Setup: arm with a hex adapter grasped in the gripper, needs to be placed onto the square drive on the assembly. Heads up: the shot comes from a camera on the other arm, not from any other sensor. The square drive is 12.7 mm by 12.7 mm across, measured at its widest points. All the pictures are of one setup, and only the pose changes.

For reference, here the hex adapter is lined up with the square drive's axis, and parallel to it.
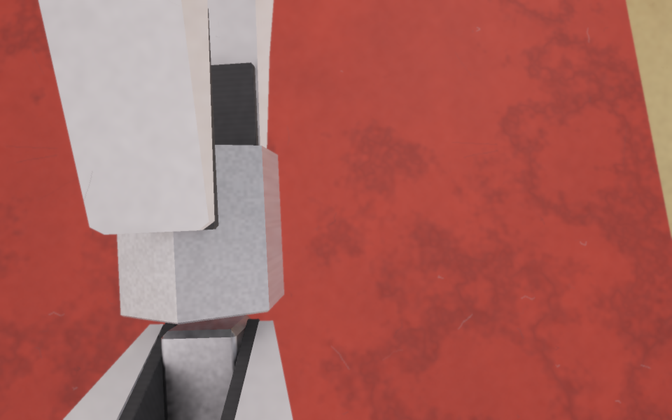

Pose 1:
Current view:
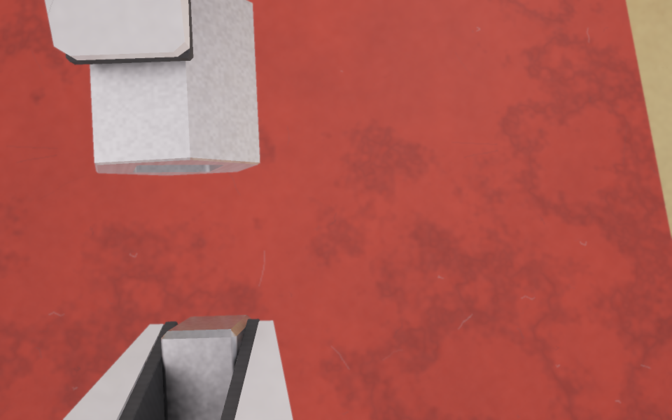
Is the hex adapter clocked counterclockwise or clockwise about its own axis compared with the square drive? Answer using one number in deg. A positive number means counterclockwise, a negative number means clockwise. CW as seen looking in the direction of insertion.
29
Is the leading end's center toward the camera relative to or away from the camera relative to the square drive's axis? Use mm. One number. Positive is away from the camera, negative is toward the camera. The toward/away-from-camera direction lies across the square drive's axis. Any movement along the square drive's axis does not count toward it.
-3.0
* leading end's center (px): (176, 168)
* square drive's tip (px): (209, 322)
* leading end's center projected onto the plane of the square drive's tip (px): (184, 328)

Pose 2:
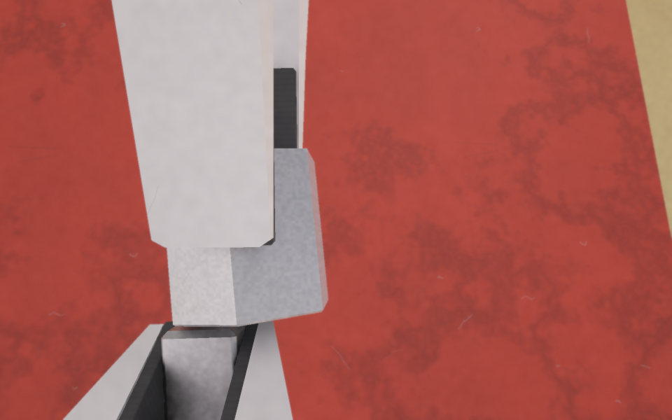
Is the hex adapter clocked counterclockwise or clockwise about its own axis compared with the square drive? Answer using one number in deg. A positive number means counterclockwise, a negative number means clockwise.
1
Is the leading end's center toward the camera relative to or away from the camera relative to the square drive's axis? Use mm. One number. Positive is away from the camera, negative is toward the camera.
-2.0
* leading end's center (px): (256, 312)
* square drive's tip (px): (209, 322)
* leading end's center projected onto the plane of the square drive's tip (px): (257, 320)

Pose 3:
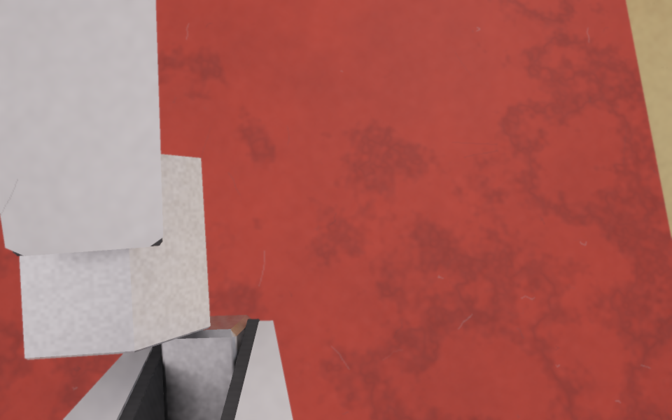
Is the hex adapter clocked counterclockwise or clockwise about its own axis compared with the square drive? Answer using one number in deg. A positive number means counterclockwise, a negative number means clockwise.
35
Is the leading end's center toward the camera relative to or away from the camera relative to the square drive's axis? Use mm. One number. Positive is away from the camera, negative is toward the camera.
-5.5
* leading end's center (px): (119, 333)
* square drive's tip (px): (209, 322)
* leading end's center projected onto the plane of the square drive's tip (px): (119, 340)

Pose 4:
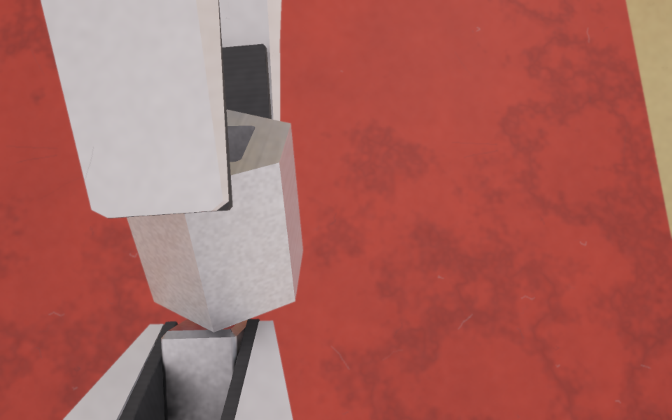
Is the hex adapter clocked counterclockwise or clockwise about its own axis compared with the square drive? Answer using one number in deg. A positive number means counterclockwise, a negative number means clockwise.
0
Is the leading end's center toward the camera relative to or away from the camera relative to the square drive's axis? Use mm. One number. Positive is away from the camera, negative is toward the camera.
2.8
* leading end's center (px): (233, 275)
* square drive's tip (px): (209, 322)
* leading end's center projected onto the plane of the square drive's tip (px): (235, 316)

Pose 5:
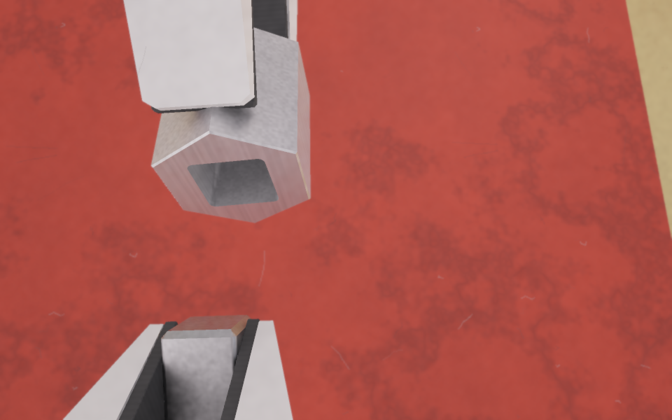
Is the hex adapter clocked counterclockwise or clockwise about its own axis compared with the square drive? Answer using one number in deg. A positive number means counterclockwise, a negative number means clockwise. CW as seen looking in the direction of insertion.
-1
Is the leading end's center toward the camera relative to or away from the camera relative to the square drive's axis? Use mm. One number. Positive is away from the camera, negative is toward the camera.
-1.3
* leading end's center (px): (235, 184)
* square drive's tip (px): (209, 322)
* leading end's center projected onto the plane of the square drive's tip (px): (241, 321)

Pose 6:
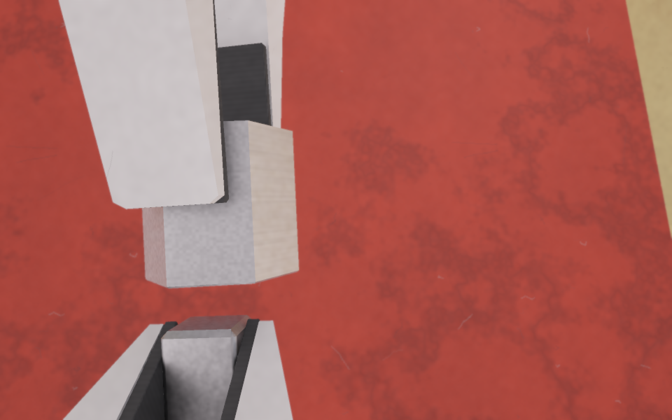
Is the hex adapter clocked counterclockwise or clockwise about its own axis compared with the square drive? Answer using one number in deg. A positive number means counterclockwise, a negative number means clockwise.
-22
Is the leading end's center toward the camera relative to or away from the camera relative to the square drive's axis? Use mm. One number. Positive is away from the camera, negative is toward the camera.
4.8
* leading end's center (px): (223, 276)
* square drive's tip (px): (209, 322)
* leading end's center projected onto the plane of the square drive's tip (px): (225, 315)

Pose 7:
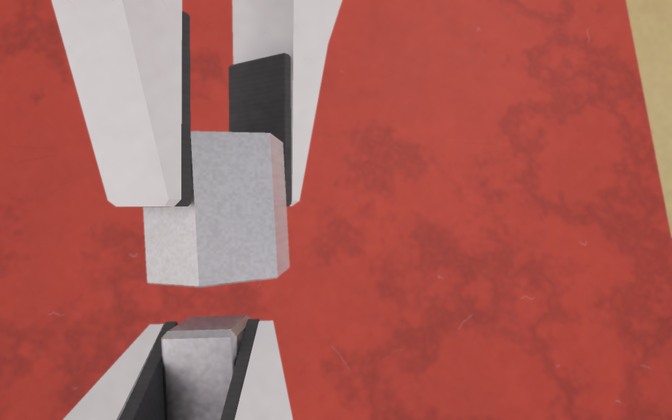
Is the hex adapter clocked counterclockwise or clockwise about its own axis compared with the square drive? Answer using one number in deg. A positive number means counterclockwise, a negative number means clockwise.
0
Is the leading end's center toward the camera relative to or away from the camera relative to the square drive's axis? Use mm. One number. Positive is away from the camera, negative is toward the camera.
10.8
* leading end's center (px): (223, 275)
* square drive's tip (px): (209, 322)
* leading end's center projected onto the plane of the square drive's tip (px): (224, 309)
